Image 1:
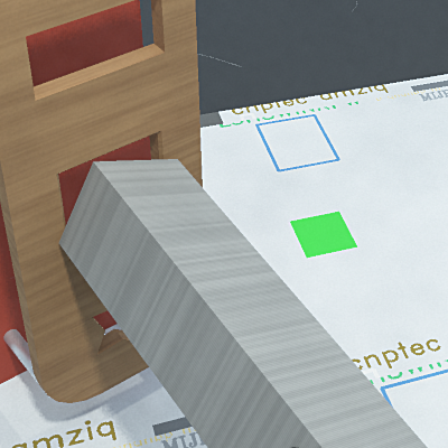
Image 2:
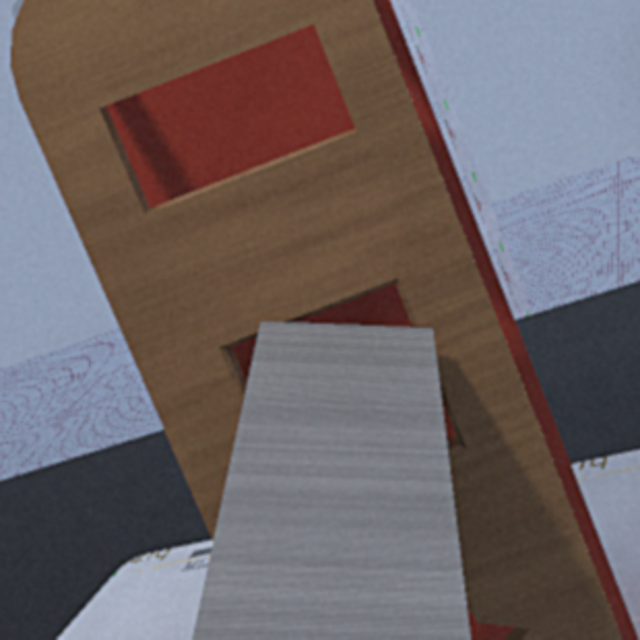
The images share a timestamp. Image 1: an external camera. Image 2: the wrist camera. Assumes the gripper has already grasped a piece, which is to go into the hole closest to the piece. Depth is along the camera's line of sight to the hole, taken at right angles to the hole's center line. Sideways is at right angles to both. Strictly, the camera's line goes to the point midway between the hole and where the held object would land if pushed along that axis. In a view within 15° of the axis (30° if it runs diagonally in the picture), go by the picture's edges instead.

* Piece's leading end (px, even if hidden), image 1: [118, 199]
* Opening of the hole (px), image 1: [115, 195]
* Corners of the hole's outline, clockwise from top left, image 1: [59, 175], [159, 133], [164, 214], [71, 257]
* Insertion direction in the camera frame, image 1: [-0.67, -0.50, 0.55]
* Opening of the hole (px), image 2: [344, 398]
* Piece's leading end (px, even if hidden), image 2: [343, 402]
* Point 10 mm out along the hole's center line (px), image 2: [342, 420]
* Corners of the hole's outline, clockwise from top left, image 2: [225, 350], [395, 284], [460, 446], [293, 510]
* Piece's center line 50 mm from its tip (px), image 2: [335, 577]
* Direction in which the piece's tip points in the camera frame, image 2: [-0.02, -0.25, 0.97]
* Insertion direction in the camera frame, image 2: [-0.03, -0.14, 0.99]
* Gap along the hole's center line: 2 mm
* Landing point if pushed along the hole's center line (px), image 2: [343, 398]
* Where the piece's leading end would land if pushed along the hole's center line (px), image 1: [115, 196]
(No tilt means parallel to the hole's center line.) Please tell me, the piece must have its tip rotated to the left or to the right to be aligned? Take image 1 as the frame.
To the left.
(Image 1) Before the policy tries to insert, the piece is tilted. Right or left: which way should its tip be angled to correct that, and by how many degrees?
Left, 5 degrees
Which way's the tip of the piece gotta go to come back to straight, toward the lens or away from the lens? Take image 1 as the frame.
Away
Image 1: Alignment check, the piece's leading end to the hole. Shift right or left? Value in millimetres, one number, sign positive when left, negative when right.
0
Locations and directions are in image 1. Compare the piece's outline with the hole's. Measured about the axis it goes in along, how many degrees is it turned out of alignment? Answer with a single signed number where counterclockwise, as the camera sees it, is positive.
-24 degrees
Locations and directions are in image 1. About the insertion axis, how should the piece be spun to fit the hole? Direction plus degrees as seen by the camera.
CCW 24°
